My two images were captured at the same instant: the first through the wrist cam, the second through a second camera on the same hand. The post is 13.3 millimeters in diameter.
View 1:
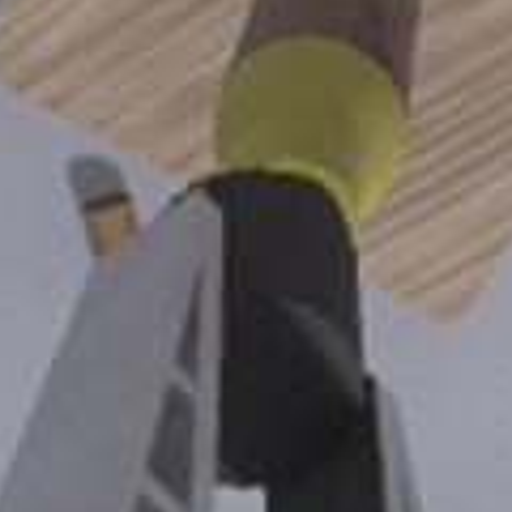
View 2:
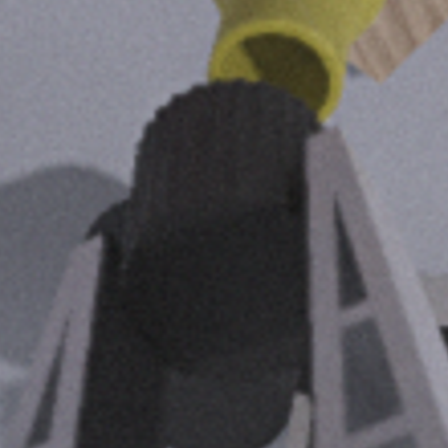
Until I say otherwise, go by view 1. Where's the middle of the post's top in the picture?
(287,224)

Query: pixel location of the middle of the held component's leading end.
(251,261)

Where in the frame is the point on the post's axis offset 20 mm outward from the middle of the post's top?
(265,316)

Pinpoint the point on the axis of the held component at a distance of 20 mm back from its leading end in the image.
(249,386)

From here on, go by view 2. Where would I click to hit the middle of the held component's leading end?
(235,167)

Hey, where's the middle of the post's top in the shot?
(274,81)

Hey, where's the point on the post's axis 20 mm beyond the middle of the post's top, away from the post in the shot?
(248,199)

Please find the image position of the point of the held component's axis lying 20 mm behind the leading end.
(232,286)

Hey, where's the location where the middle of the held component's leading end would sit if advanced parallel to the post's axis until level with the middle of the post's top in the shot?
(252,93)

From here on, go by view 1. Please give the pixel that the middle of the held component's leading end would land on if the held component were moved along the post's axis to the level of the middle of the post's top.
(266,206)

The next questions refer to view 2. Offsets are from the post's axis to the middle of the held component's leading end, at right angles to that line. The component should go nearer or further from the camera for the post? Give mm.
Nearer, 2 mm.

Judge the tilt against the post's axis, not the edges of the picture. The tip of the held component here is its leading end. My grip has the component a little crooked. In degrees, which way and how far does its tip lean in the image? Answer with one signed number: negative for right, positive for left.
6°

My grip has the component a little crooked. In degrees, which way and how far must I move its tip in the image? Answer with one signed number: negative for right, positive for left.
-6°

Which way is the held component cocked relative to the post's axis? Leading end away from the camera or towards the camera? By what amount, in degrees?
away, 5 deg

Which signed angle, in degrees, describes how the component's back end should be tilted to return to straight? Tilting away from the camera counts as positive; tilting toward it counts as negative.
+5°

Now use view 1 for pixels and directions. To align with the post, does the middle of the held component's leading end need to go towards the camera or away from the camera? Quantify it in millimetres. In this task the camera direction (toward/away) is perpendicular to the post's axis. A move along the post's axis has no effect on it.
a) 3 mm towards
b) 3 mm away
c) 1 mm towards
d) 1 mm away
d
